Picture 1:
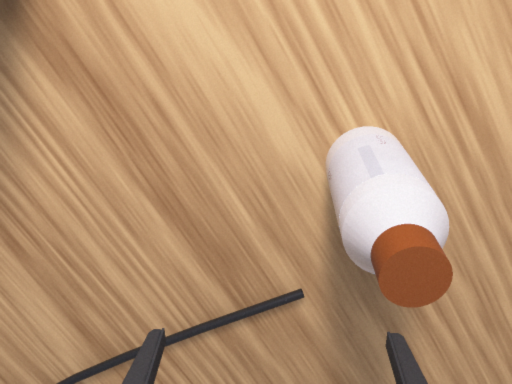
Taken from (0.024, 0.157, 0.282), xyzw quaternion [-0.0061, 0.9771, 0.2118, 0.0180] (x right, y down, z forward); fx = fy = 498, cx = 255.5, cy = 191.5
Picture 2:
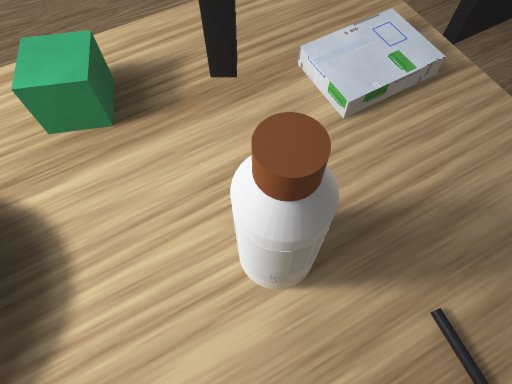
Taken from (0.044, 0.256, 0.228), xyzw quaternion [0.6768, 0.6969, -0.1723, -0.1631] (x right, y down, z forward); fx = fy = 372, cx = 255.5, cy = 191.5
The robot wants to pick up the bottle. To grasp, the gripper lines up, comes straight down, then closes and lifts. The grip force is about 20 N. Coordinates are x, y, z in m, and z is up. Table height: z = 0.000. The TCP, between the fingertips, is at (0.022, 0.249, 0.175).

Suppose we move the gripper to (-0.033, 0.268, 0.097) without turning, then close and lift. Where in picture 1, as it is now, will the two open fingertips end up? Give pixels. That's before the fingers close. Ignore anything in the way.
(334, 252) and (476, 253)

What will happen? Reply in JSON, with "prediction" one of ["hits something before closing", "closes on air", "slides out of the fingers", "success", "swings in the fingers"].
{"prediction": "success"}
